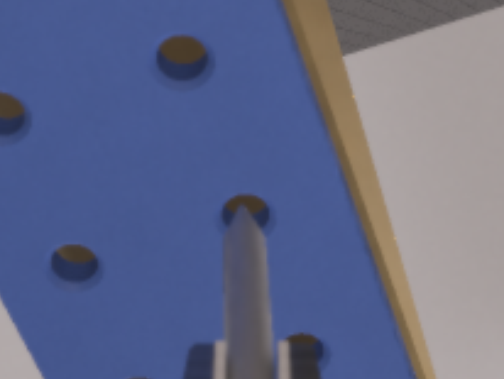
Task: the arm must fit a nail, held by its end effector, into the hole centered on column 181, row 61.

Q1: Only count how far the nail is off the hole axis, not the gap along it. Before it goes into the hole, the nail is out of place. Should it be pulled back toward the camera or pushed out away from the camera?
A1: Pulled back

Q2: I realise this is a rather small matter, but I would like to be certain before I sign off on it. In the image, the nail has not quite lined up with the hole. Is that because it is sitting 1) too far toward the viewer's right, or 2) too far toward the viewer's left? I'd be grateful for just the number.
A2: 1

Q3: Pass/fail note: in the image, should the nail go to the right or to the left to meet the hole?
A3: To the left
